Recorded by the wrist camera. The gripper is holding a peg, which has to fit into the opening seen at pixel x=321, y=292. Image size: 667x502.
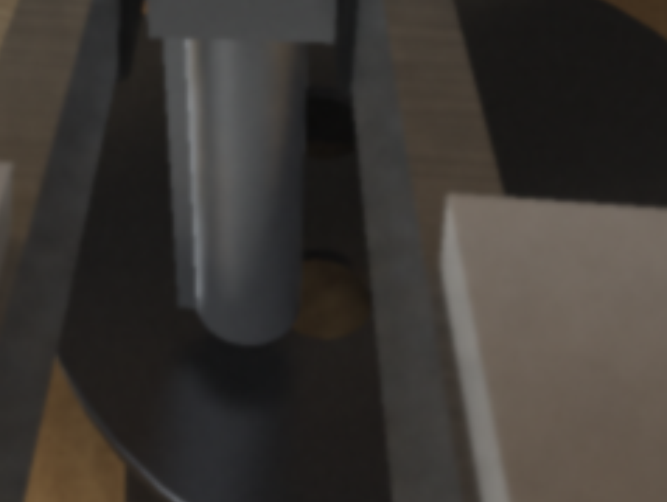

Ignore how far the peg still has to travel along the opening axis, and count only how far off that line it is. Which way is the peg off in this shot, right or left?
It's off to the left.
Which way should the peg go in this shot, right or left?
It should go right.
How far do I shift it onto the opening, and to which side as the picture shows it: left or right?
10 mm to the right
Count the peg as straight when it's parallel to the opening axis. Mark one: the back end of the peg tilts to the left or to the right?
left
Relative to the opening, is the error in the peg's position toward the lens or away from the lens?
Toward the lens
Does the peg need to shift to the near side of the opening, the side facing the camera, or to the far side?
far
